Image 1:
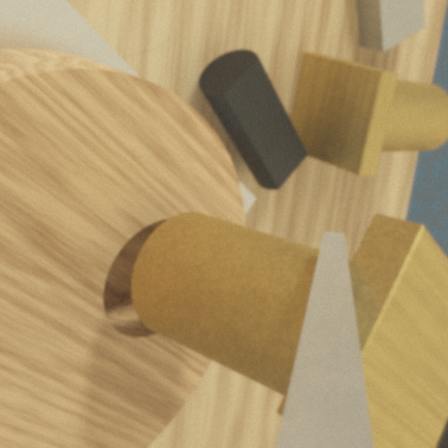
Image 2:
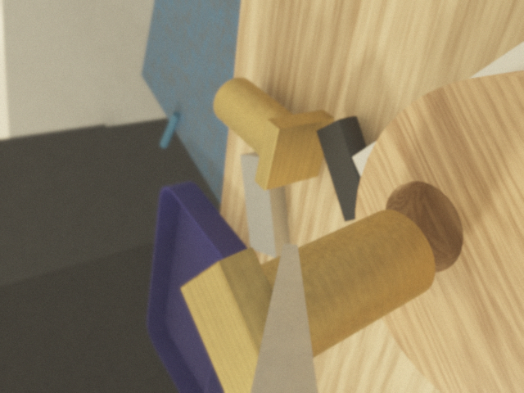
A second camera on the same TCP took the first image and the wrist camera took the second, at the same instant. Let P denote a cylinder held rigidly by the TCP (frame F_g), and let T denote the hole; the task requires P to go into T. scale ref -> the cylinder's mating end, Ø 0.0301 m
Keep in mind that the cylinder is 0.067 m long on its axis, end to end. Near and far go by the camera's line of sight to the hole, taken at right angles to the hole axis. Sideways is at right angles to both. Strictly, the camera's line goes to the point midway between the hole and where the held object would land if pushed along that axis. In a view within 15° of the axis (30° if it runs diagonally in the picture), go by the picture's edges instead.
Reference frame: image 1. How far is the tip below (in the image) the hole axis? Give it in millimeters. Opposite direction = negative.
-4.2
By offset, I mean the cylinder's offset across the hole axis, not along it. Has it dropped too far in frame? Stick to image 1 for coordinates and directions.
No
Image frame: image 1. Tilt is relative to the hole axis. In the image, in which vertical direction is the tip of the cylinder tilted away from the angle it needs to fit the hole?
Down
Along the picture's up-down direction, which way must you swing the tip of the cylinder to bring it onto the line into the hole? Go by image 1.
Upward
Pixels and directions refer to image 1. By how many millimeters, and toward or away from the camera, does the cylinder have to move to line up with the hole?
4.7 mm away from the camera.
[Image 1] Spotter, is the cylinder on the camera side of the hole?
Yes
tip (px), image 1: (182, 273)
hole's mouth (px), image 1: (158, 278)
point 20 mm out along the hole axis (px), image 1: (209, 310)
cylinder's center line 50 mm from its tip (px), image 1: (347, 338)
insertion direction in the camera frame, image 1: [-0.72, -0.28, 0.64]
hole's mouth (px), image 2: (421, 227)
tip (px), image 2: (398, 252)
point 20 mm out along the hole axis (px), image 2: (380, 243)
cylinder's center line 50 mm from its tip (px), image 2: (275, 316)
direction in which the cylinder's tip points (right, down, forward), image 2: [0.83, -0.31, 0.47]
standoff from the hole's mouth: 10.7 mm
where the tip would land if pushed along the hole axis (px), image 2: (419, 243)
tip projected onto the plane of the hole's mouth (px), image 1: (156, 257)
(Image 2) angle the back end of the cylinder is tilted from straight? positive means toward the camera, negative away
-6°
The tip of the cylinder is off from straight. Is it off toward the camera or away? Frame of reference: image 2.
toward
